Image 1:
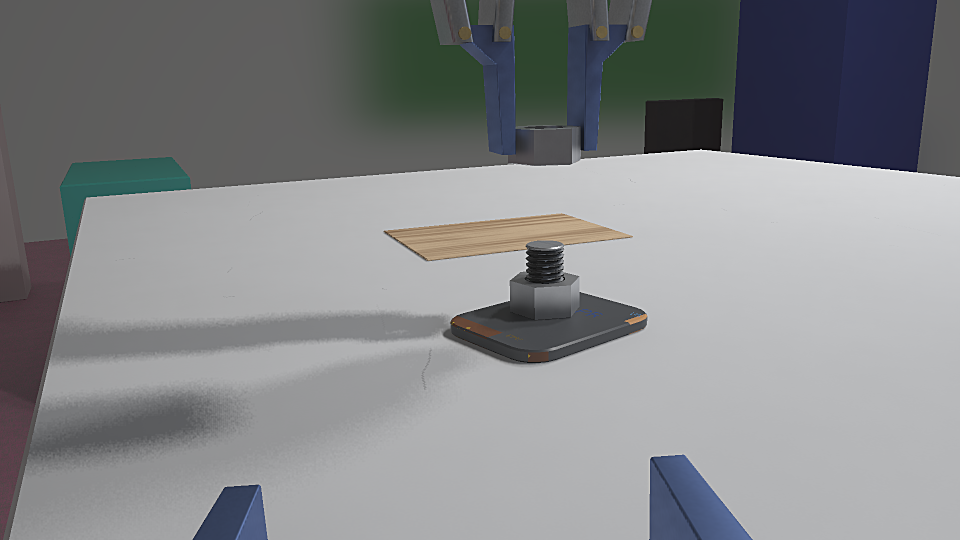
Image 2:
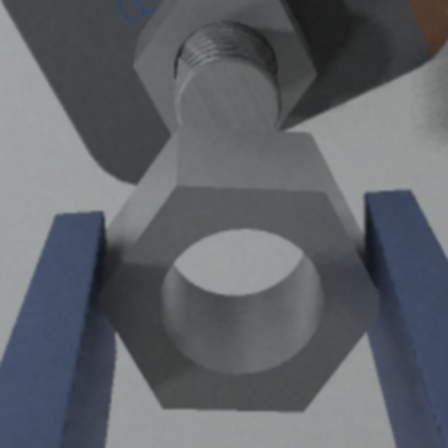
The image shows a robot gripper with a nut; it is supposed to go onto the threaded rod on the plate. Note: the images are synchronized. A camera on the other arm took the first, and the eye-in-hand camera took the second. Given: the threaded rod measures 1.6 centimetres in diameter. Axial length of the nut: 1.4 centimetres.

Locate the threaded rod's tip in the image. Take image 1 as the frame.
(544, 244)

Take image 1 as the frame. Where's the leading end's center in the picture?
(544, 162)

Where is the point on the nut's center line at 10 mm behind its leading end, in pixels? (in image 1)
(544, 136)

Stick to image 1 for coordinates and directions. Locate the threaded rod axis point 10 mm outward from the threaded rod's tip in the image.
(544, 219)

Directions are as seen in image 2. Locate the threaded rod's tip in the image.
(228, 108)

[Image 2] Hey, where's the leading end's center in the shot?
(237, 231)

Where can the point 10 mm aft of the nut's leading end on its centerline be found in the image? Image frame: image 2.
(240, 282)

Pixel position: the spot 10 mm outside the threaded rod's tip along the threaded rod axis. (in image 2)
(230, 138)

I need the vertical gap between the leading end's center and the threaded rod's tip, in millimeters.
33.3

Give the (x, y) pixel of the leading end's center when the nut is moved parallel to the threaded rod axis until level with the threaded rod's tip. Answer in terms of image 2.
(228, 109)

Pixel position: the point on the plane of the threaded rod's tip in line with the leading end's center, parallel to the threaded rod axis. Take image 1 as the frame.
(544, 243)

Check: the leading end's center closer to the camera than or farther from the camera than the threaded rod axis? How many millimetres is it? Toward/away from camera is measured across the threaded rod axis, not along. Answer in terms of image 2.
0.2 mm farther
